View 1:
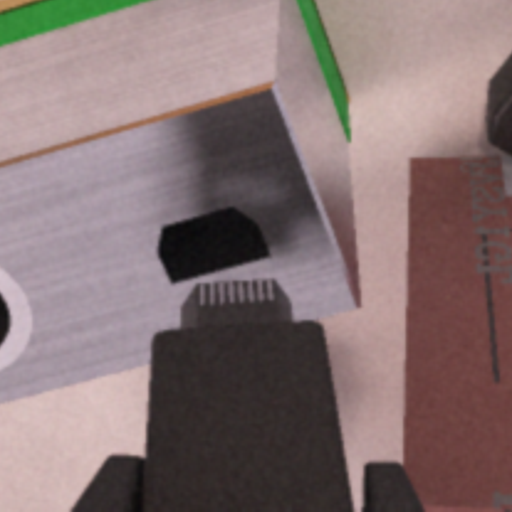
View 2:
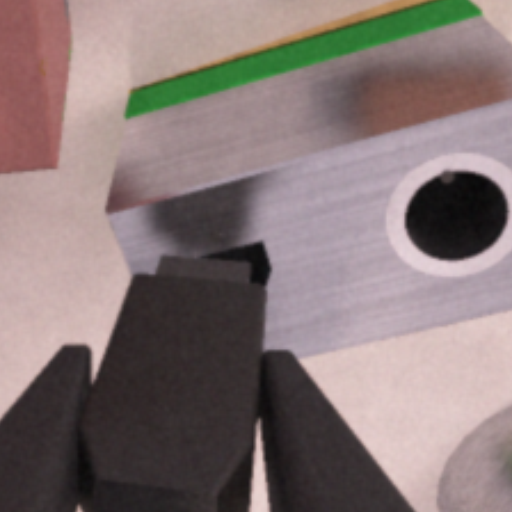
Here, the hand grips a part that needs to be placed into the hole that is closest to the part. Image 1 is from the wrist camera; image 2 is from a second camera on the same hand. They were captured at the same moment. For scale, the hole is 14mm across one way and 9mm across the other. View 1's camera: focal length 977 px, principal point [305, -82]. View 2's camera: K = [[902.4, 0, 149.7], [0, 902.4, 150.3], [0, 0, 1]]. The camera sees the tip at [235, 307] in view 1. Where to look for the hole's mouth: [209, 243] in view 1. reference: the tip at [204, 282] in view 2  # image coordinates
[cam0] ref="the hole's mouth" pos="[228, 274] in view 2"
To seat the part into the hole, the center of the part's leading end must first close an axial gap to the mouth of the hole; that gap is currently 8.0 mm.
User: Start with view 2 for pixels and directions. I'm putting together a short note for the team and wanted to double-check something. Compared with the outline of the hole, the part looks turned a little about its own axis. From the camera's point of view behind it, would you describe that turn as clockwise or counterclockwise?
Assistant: Clockwise

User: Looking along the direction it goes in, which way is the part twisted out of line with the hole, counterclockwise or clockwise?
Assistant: It's twisted 19° clockwise out of line.

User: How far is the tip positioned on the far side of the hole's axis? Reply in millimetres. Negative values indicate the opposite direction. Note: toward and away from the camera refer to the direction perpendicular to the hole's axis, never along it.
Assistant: -3.4

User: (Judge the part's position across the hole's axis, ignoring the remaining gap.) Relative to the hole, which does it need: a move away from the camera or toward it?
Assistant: away

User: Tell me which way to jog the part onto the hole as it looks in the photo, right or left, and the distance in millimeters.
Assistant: Right, 3.8 millimeters

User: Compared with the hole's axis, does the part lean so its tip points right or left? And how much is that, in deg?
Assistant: right, 6°

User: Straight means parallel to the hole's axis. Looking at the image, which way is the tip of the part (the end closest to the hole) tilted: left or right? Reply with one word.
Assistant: right
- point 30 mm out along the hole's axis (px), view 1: [182, 433]
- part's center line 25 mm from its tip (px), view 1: [245, 486]
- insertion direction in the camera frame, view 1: [0.00, -0.32, 0.95]
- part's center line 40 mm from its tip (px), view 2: [166, 461]
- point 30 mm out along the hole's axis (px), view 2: [232, 392]
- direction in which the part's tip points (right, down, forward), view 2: [0.16, -0.37, 0.91]
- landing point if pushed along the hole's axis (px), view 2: [205, 256]
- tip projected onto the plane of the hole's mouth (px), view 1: [239, 264]
